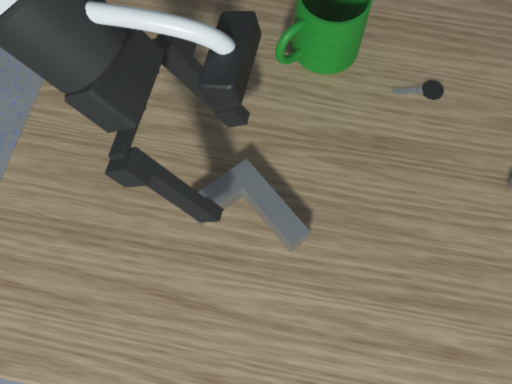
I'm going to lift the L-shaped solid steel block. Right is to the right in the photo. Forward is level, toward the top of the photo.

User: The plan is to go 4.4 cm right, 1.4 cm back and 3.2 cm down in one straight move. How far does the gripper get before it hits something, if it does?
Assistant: All the way
